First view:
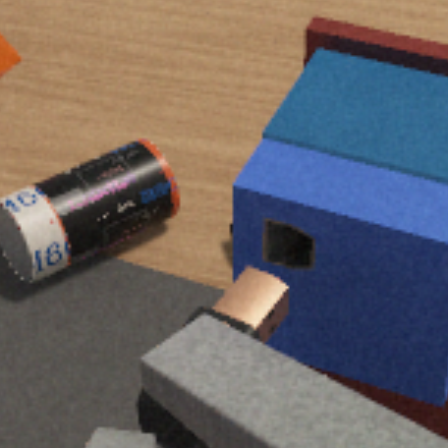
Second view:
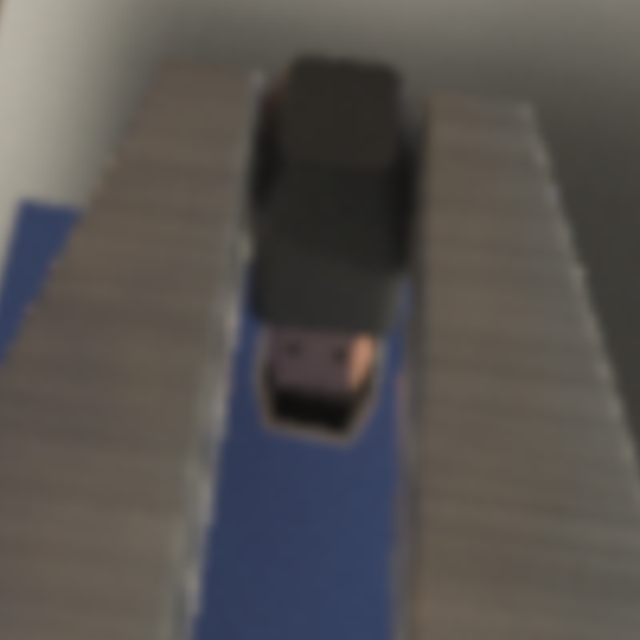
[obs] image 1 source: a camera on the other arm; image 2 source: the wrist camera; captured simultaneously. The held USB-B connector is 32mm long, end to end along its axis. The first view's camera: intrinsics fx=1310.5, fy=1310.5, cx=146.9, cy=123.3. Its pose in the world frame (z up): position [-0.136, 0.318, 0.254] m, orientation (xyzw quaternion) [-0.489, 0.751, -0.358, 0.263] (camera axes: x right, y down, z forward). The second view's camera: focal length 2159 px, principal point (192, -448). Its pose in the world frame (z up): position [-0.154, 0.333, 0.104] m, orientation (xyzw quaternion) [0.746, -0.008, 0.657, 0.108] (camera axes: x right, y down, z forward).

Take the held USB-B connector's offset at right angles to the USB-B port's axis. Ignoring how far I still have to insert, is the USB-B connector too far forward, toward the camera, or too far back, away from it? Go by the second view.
It's too far forward.
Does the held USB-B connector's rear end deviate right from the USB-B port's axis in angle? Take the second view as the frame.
no
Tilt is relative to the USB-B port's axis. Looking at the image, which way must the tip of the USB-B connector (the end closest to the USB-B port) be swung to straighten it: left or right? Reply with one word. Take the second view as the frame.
left
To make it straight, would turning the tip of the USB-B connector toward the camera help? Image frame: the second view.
No
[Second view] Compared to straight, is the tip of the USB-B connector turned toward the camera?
Yes
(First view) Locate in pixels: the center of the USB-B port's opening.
(288, 246)
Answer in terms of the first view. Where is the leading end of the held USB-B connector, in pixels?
(269, 290)
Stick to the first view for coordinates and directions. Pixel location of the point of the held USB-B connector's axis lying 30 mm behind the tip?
(167, 418)
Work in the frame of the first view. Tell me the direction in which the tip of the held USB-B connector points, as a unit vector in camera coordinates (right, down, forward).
[0.56, -0.54, 0.63]
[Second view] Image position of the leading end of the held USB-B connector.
(318, 342)
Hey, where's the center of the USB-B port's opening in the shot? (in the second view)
(316, 379)
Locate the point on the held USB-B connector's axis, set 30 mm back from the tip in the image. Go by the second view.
(339, 124)
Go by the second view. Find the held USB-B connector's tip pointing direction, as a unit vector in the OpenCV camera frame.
[-0.01, 0.73, 0.68]
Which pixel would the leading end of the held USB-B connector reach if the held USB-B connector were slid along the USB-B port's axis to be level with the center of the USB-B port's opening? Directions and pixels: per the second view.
(311, 388)
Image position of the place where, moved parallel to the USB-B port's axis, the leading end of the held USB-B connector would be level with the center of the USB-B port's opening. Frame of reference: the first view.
(293, 249)
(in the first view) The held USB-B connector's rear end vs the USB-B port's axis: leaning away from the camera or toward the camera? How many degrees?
away, 4°
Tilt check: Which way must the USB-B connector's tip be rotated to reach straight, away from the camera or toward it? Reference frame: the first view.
The tip must be rotated 4° away from the camera.
